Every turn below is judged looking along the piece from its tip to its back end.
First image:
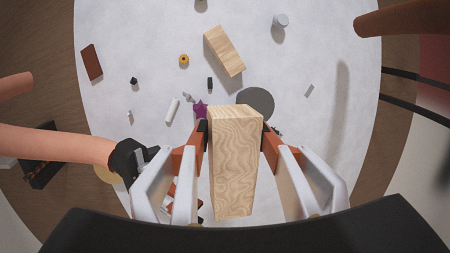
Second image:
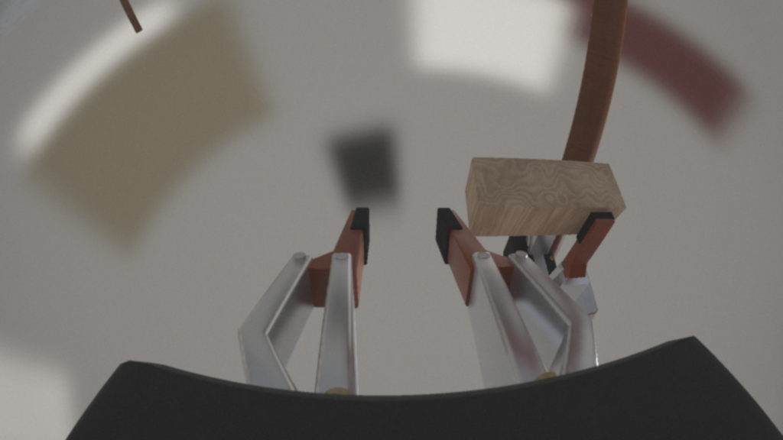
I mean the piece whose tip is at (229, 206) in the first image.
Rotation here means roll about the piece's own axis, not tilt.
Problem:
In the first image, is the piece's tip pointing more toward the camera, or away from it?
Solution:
away
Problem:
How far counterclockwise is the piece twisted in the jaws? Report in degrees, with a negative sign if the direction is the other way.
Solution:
-10
